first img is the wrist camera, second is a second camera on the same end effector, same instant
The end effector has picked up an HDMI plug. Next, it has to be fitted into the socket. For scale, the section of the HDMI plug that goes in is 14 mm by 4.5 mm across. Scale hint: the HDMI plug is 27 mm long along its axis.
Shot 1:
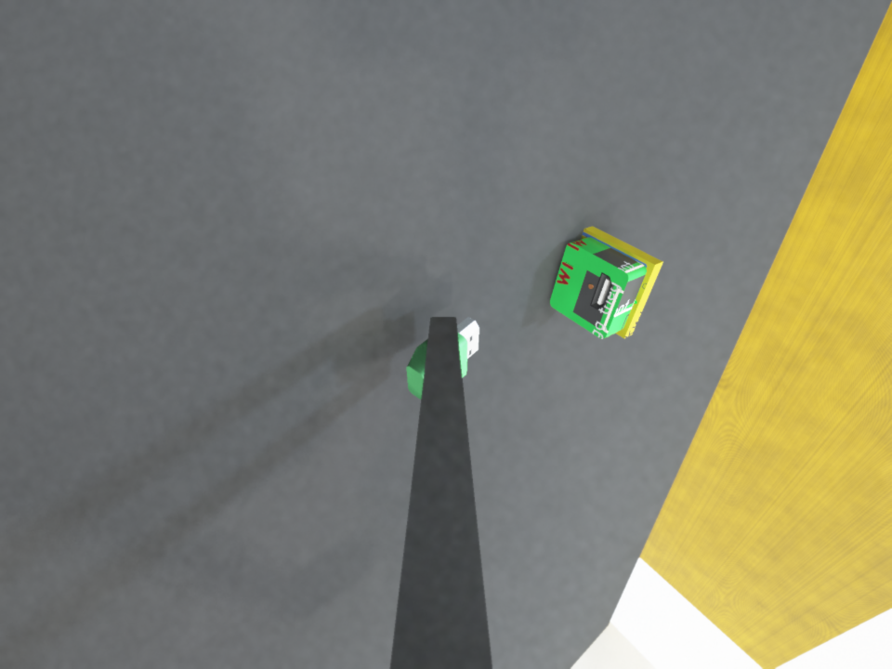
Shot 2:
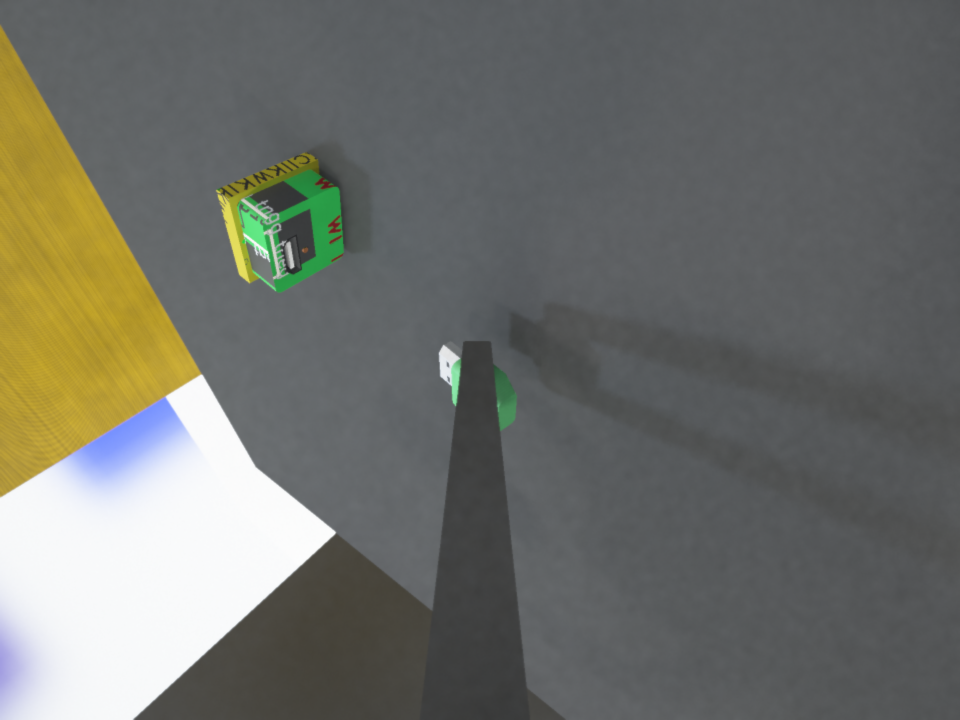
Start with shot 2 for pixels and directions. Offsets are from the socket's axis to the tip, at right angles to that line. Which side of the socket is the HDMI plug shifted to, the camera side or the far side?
The far side, 2.6 mm.
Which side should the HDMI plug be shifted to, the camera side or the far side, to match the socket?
The camera side, 2.6 mm.
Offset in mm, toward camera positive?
-2.6 mm
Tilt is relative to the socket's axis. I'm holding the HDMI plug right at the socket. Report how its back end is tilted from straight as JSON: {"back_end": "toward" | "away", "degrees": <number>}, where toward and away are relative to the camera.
{"back_end": "toward", "degrees": 14}
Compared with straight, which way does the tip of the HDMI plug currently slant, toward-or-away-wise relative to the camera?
Away from the camera
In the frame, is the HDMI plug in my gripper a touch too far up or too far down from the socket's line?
up
